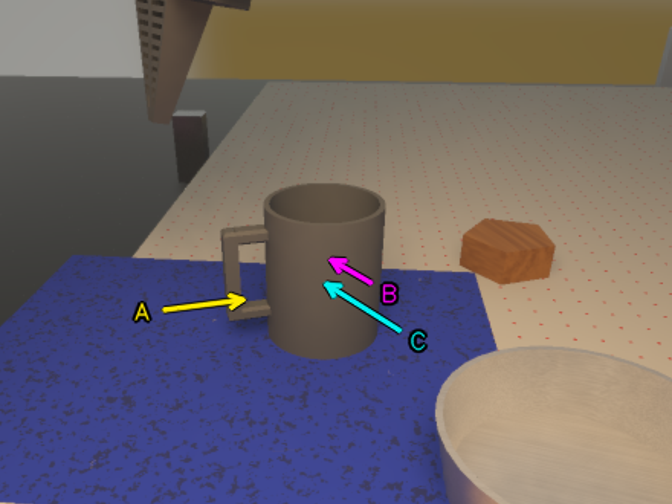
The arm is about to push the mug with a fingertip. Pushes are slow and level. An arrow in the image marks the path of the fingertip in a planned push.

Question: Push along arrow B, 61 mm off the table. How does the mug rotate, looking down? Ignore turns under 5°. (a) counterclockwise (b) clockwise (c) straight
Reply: c
